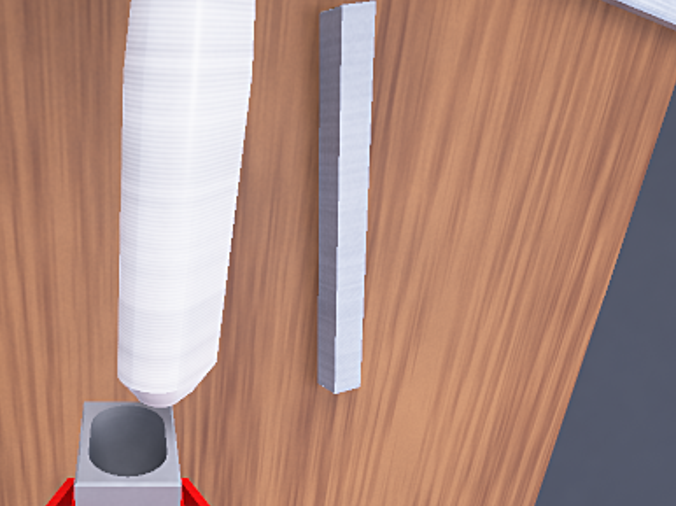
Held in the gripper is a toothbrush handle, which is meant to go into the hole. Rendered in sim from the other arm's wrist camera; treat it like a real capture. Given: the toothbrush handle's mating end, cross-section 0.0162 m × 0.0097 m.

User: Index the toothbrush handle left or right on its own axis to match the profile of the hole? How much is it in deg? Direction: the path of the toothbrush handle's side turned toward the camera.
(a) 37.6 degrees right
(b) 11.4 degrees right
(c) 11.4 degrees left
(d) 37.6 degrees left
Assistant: a

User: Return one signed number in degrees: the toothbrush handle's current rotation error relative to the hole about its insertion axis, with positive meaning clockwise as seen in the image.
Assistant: 37.6

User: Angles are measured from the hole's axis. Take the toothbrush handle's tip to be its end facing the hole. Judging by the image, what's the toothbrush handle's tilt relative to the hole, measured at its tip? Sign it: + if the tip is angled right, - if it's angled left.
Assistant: -1.6°

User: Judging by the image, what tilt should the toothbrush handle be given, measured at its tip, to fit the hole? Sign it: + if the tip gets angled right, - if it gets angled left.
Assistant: 1.6°

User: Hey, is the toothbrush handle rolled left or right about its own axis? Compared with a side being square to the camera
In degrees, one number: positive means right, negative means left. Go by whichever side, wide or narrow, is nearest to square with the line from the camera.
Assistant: -32.3

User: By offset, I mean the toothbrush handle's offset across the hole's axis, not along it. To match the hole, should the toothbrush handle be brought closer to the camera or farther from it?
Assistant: Closer

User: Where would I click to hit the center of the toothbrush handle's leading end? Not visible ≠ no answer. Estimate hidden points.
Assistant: (166,390)

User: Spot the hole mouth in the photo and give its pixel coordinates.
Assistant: (127,437)

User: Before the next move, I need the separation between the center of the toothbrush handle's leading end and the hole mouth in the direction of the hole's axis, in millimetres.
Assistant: 8

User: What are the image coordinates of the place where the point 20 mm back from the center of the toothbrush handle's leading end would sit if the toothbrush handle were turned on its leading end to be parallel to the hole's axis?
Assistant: (172,247)

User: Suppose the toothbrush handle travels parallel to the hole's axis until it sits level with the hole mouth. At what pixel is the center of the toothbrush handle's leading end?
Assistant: (164,435)

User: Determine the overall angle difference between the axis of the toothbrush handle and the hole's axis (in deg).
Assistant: 1.6
